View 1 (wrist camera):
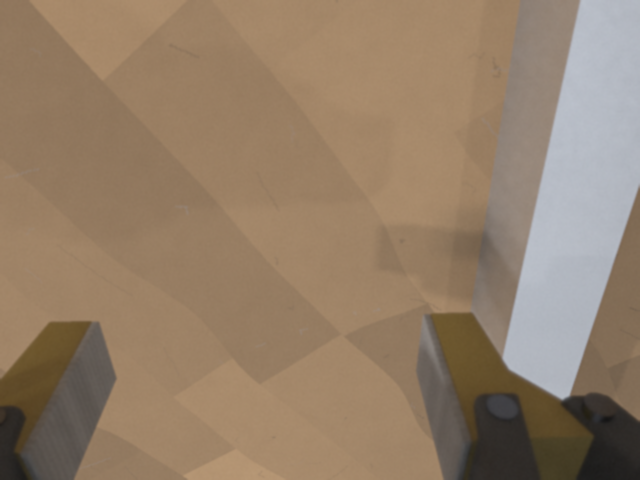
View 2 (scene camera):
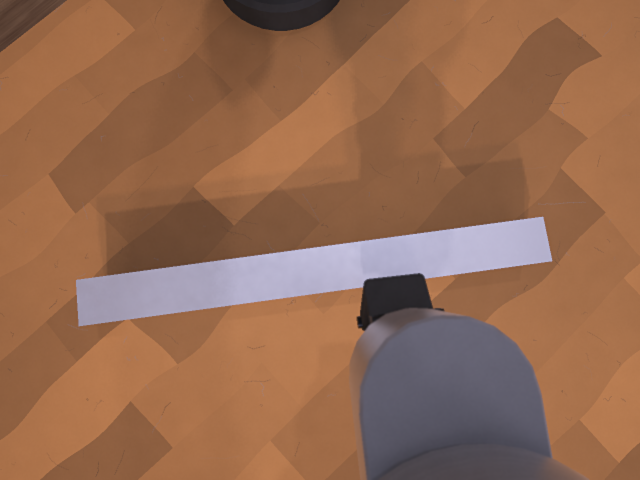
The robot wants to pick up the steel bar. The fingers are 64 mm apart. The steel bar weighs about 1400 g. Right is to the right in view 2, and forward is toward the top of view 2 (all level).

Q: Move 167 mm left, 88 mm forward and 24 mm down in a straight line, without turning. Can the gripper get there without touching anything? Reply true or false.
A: true
